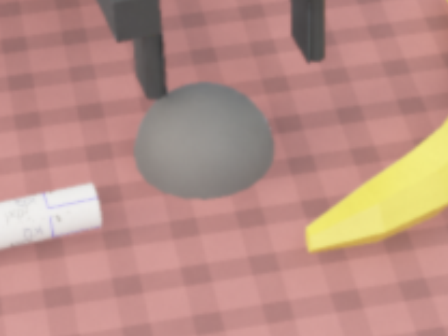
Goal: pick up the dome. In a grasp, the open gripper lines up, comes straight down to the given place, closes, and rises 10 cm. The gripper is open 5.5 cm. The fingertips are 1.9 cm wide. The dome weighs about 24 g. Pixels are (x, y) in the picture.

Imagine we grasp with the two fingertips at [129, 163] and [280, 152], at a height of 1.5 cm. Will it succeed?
No.
